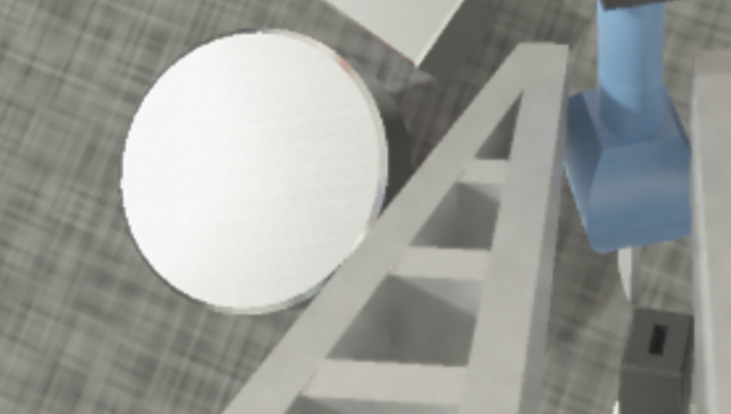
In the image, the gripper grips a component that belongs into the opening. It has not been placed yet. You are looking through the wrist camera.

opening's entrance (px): (658,338)
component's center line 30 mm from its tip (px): (630,43)
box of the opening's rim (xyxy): [648, 322, 668, 354]
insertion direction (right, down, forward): [-0.01, 0.93, 0.37]
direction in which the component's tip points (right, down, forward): [0.03, 0.82, 0.57]
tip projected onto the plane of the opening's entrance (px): (628,325)

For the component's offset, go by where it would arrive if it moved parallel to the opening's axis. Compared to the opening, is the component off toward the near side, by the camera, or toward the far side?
Toward the far side, 2 mm.

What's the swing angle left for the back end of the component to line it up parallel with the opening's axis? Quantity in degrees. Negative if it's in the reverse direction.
-1

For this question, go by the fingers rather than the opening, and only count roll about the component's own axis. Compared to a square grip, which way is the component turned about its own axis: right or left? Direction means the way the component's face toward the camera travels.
right

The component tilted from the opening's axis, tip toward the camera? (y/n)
no

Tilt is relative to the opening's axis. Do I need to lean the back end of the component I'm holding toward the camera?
No.

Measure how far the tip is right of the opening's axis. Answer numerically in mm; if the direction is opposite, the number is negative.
-3

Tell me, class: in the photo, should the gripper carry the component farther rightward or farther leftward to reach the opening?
It should carry it farther rightward.

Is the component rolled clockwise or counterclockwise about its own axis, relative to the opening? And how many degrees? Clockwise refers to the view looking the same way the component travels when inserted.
counterclockwise, 24°
